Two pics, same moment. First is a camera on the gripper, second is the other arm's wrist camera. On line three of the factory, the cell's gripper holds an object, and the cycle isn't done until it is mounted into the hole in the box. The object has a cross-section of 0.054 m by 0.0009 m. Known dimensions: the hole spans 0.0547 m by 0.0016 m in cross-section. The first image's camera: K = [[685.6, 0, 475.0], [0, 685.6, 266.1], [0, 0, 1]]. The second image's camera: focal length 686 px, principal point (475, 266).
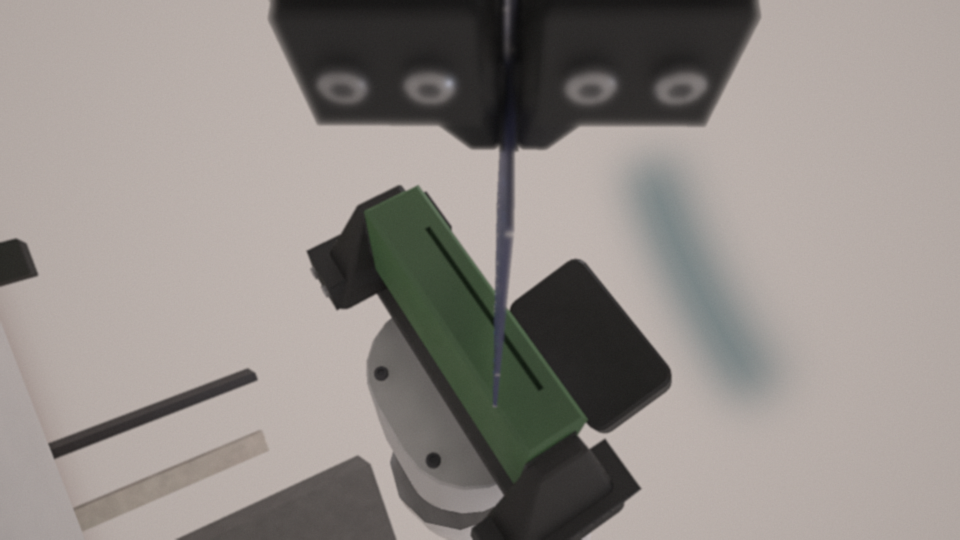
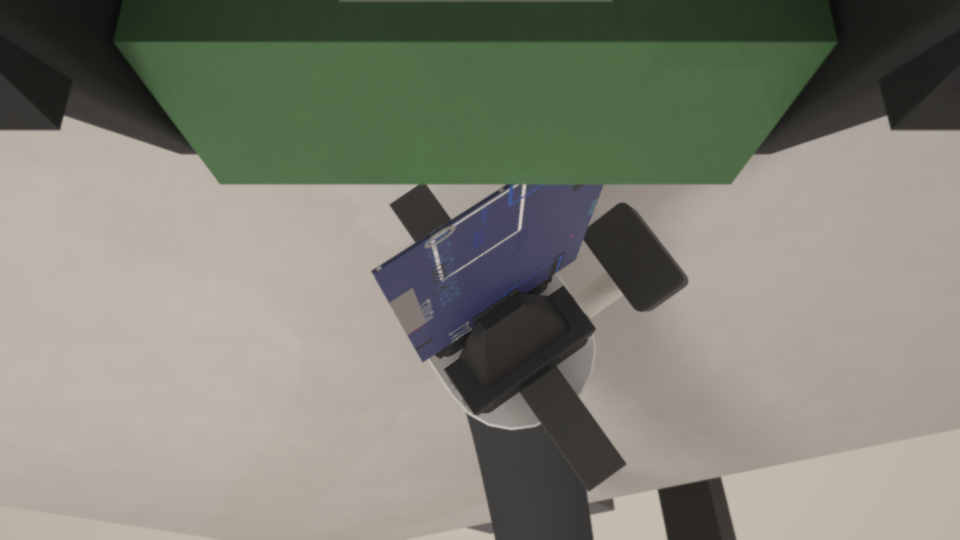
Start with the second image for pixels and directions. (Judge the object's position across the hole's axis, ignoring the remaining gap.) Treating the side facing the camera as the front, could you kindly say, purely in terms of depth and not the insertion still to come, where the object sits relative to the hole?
In front of it
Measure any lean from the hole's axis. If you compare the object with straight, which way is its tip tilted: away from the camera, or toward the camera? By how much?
Toward the camera, 3 degrees
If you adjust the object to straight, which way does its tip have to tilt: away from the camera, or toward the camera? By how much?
Away from the camera, 3 degrees
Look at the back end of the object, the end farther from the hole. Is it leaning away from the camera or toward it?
Away
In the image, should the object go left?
Yes
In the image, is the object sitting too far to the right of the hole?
Yes
